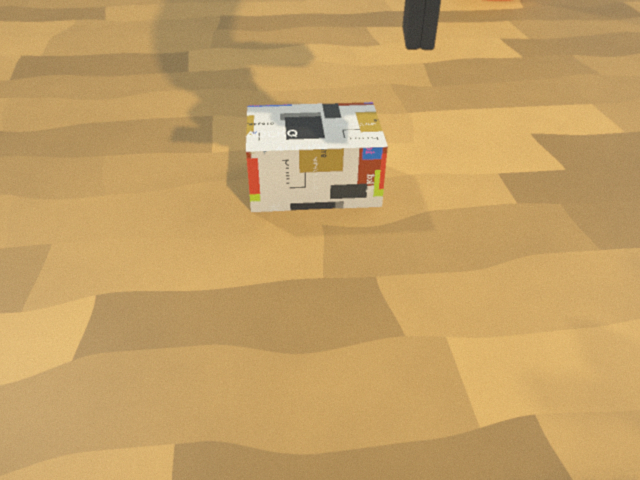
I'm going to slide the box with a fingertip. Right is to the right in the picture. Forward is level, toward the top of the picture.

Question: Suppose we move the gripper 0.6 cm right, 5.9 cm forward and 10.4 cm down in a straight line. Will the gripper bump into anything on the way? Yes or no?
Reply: Yes
